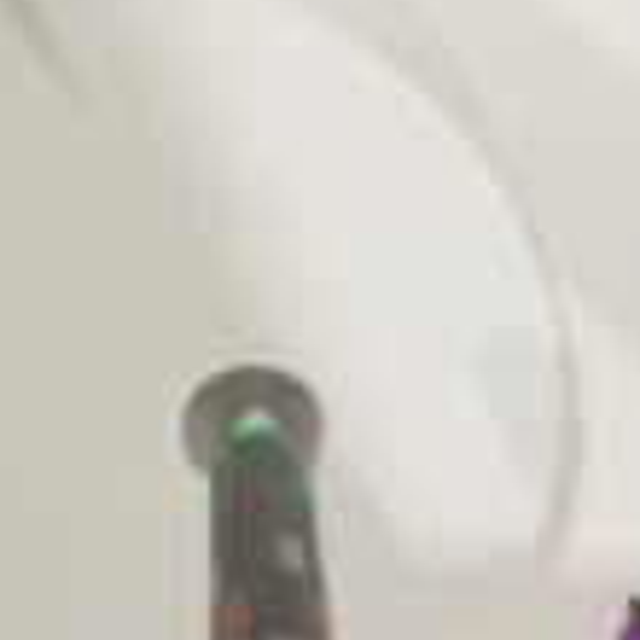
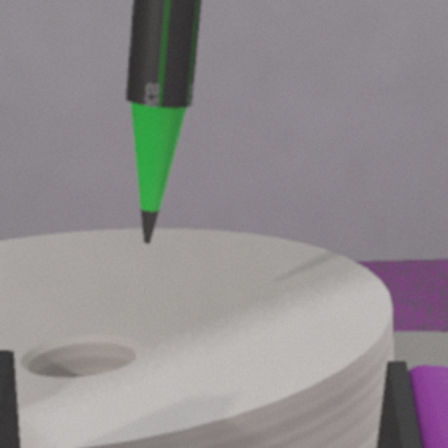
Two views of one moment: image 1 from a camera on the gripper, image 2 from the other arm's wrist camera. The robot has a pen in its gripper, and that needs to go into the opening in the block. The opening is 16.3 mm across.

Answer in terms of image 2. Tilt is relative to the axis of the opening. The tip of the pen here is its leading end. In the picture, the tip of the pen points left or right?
left

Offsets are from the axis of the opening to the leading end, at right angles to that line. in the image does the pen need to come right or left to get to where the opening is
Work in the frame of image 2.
left

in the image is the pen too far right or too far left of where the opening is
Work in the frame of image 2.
too far right

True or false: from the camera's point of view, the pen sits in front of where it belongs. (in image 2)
False
